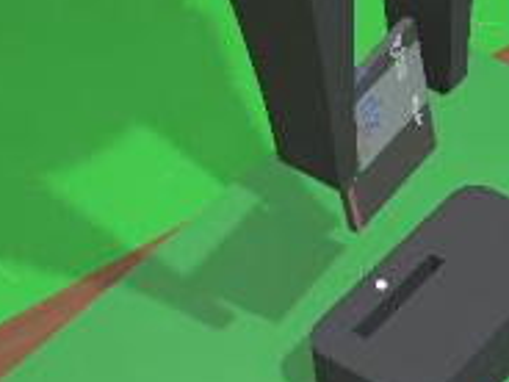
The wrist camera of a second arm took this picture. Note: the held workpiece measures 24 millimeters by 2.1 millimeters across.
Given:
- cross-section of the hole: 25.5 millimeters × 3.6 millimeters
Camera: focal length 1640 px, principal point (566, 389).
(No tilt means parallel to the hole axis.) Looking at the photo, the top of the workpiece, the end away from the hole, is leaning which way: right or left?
left

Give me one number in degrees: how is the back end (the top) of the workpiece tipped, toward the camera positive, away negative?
+6°

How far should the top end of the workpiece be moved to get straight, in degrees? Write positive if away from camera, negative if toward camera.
+6°

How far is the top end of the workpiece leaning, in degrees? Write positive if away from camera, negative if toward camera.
-6°
